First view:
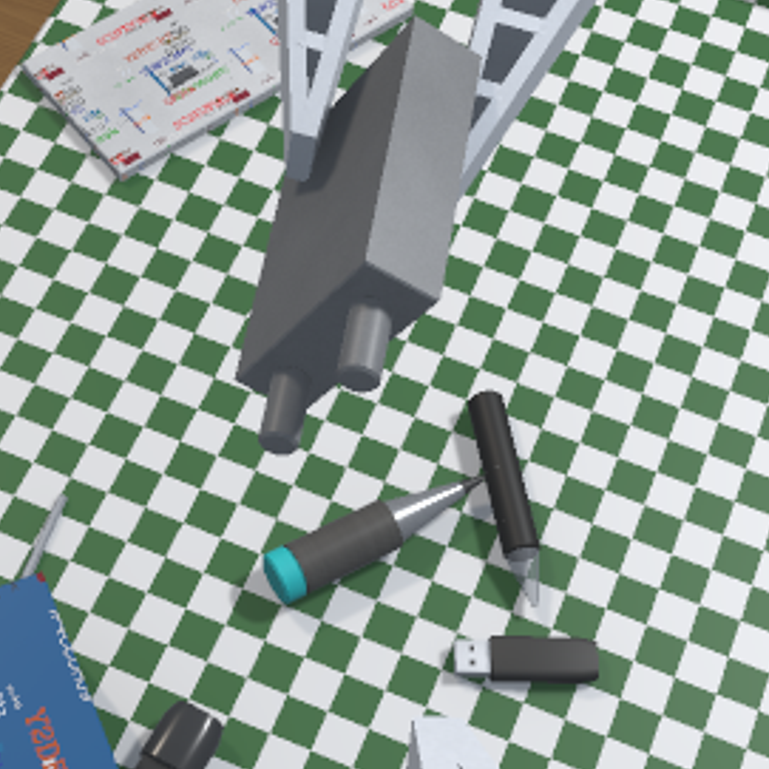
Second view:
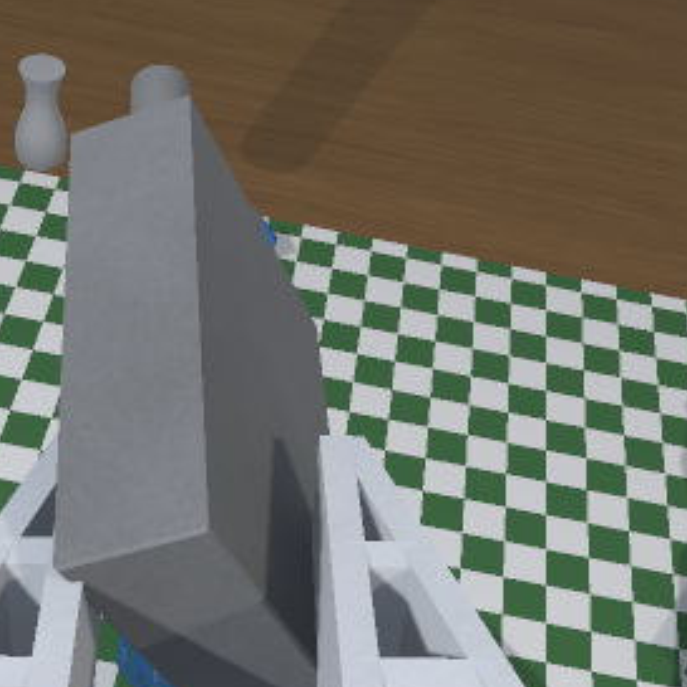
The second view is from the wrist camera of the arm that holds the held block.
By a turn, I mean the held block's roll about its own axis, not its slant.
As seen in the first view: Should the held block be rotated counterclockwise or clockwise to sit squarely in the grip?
Counterclockwise
